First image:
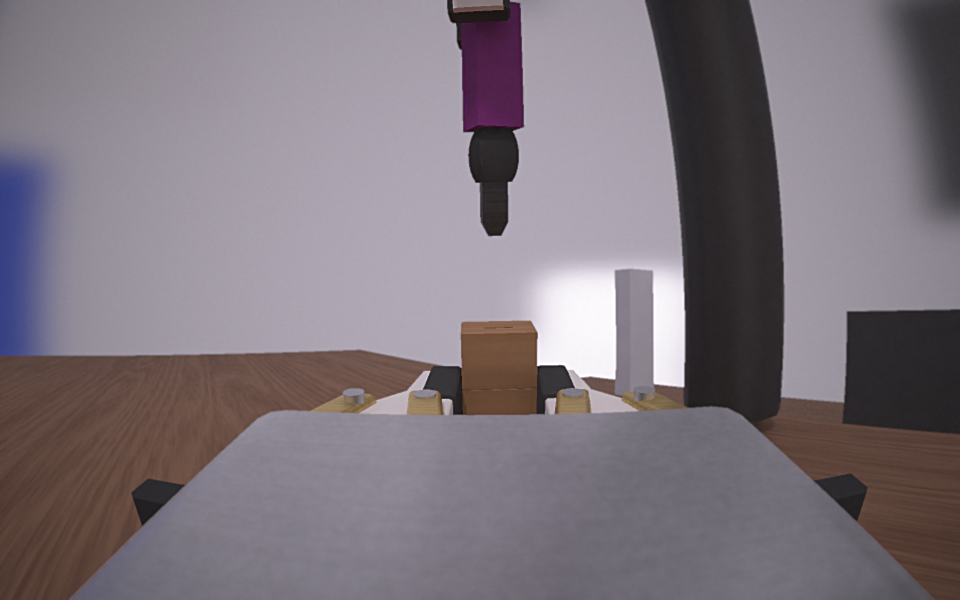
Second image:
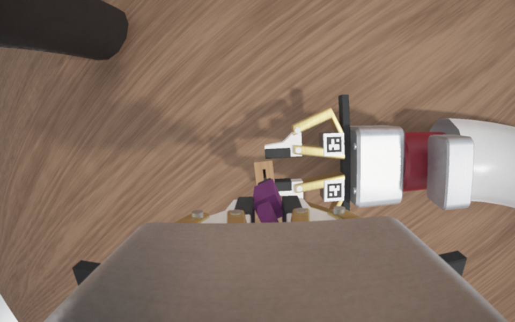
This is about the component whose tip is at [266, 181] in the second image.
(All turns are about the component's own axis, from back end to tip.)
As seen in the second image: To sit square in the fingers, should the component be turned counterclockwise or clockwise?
clockwise
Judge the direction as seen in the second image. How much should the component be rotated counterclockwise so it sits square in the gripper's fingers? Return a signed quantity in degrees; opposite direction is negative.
-22
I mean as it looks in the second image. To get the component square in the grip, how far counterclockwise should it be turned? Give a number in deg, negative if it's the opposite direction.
-22
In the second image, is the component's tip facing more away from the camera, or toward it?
away
